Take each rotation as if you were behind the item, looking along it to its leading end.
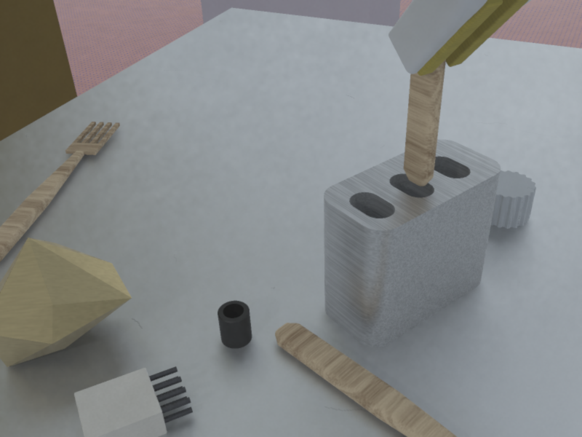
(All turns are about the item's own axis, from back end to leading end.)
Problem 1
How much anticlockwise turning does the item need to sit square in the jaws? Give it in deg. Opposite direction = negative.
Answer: -6
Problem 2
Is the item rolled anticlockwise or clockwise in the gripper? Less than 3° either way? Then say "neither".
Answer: anticlockwise
